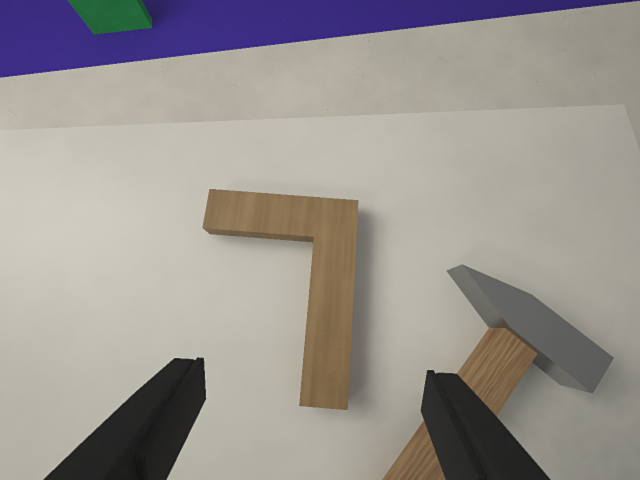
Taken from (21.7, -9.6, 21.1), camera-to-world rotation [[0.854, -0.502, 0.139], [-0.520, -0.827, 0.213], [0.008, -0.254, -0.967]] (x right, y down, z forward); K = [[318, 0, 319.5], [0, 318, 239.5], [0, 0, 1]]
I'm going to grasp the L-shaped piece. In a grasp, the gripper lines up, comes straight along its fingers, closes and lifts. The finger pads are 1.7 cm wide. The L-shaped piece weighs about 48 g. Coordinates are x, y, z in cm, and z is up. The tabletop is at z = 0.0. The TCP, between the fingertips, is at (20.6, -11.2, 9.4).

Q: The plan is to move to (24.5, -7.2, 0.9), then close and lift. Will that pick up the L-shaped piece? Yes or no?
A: Yes

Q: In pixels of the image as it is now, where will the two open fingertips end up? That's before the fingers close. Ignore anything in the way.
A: (277, 264) and (392, 271)

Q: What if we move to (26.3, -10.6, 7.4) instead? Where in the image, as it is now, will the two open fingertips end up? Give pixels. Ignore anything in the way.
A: (335, 281) and (507, 290)

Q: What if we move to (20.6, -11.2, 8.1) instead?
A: (216, 372) and (412, 383)

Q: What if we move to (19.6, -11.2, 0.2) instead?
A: (242, 362) and (362, 368)
